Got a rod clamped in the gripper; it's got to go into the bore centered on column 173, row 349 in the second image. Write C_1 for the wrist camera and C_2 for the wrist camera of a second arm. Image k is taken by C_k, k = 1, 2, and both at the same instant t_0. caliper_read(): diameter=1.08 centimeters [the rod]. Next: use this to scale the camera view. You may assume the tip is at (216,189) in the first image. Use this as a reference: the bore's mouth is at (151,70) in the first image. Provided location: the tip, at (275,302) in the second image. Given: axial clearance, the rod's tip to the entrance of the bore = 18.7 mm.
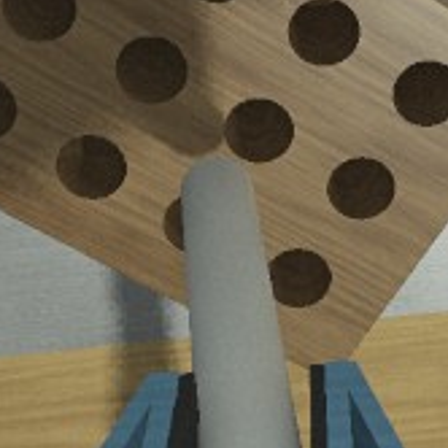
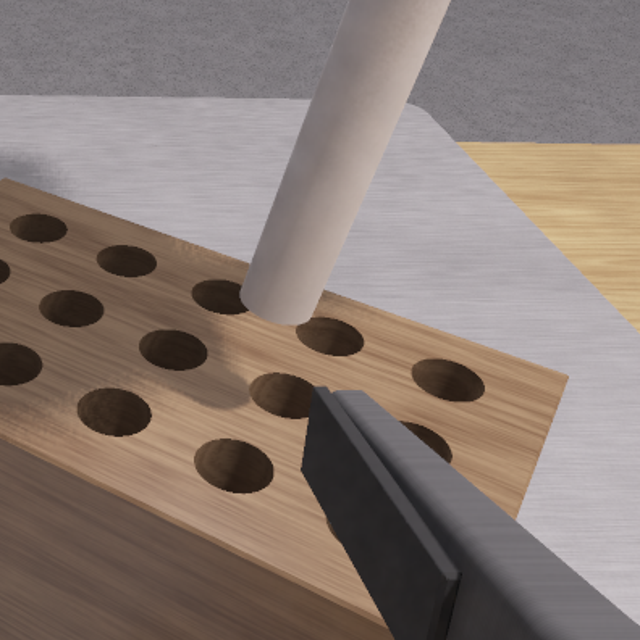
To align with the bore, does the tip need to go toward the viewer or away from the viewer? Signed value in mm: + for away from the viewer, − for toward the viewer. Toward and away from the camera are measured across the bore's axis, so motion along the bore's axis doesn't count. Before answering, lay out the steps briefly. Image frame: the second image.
The second image: tip at (275,302), bore at (173,349)
The first image: tip at (216,189), bore at (151,70)
Let g be the gap along the axis, d the offset away from the second image's camera, and s the offset to the right in the second image
s ≈ 13.9 mm
In the second image it looks 9.3 mm out along the axis: 0.81 g + 0.58 d - 0.03 s = 9.3
In the first image it looks 14.3 mm out along the axis: 0.35 g - 0.93 d - 0.08 s = 14.3
Solving: g = 18.8 mm, d = -9.5 mm
Answer: 9.5
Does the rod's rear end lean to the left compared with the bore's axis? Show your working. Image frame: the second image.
Tip at (275,302)
30 mm back along its center line: (353,110)
If it were straight, that would be at (326,106)
The difference has a component of 27.8 px to the right
At about 8.21 px/mm, that's 27.8 / 8.21 = 3.4 mm
Its rear end leans asin(3.4 / 30) = 7° that way, so its tip points to the left
Answer: no
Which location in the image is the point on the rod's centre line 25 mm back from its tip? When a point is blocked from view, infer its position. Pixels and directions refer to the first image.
(227,272)
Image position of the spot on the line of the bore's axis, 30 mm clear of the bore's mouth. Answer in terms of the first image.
(128,142)
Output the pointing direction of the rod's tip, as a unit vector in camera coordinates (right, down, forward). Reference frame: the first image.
[-0.17, -0.37, 0.92]
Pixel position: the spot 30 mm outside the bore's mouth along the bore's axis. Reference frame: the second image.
(202,189)
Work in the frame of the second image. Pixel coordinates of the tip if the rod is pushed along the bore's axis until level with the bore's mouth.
(250,400)
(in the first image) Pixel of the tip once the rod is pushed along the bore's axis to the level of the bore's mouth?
(223,141)
